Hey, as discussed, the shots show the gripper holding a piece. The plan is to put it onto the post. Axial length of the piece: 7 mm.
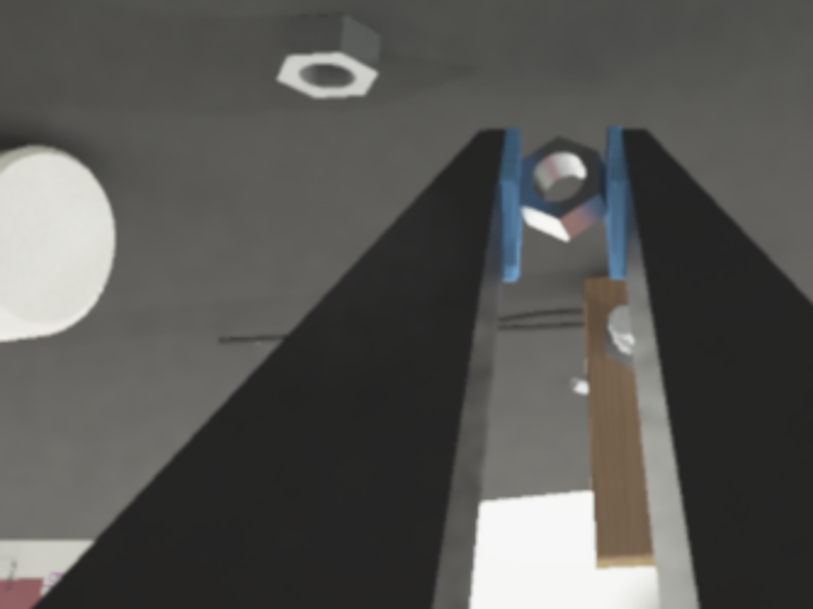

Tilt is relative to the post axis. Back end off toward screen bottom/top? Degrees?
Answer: Toward screen top, 8°
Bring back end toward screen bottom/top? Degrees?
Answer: Toward screen bottom, 8°
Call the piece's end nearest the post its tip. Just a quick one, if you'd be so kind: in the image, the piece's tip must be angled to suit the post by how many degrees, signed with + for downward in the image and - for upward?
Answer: -8°
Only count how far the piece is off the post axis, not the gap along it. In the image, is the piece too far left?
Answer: Yes
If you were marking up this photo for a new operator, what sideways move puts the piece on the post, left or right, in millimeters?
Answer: Right, 2.3 mm
